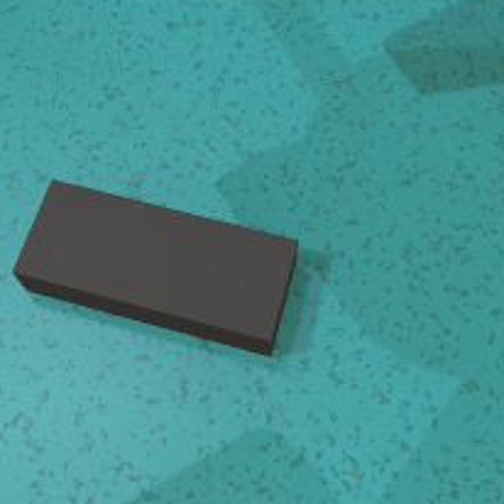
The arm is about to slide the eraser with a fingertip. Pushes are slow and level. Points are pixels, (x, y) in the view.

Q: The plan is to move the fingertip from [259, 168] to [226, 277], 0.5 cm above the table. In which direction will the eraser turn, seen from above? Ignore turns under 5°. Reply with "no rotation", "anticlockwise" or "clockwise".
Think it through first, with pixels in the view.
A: In the view, it goes mostly down.
The center of mass is at [159, 266].
The push's line passes right of the center of mass.
Pushing down, right of the center of mass, turns it clockwise.
Answer: clockwise
